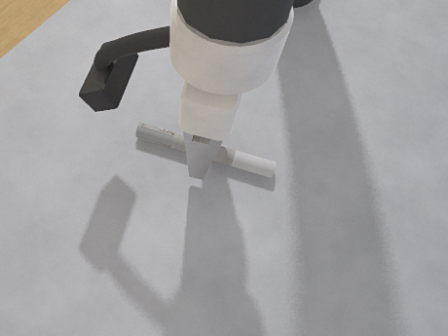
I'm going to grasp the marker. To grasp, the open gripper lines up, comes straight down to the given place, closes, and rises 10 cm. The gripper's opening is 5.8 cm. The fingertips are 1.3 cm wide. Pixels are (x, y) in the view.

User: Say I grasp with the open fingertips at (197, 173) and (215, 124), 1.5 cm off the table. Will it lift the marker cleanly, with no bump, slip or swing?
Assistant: No.
